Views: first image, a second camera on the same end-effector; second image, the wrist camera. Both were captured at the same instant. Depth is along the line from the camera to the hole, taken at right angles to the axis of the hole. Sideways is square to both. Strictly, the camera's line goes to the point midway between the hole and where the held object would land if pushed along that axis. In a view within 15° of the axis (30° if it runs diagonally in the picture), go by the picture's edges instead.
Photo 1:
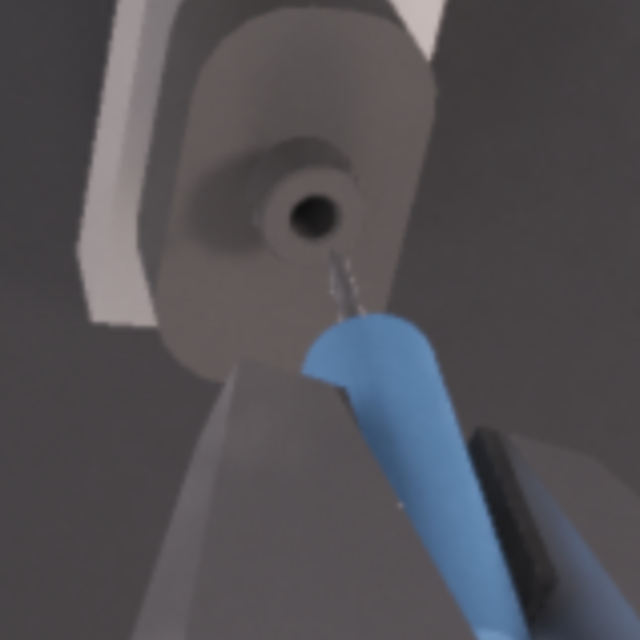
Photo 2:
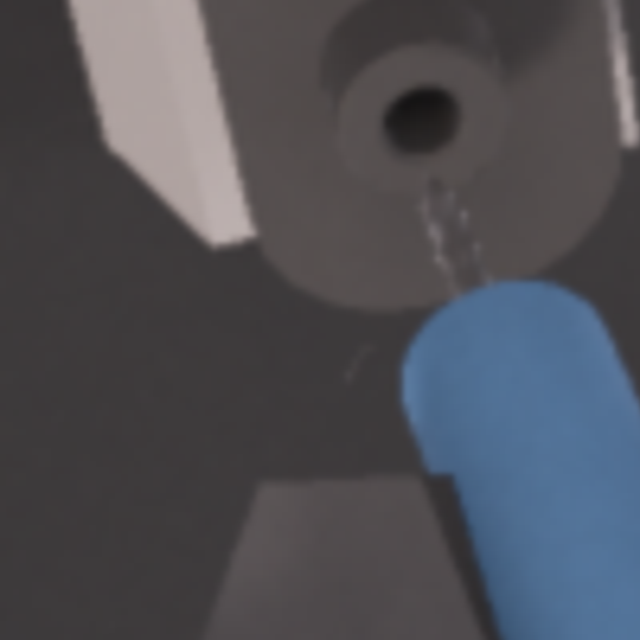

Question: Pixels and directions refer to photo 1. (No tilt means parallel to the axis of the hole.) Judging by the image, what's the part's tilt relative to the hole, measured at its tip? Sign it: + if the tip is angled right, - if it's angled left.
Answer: 4°
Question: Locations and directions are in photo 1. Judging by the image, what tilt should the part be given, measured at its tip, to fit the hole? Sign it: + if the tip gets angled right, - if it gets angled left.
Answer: -4°
